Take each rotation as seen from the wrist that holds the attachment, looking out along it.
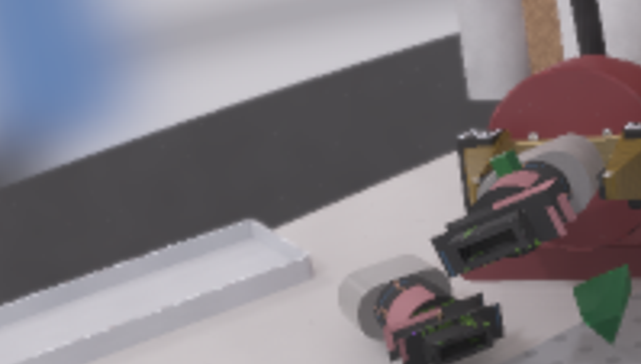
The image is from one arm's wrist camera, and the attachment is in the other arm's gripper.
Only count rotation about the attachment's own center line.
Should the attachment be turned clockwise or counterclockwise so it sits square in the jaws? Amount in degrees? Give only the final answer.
counterclockwise, 20 degrees
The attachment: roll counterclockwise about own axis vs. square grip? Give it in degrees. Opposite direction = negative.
-20
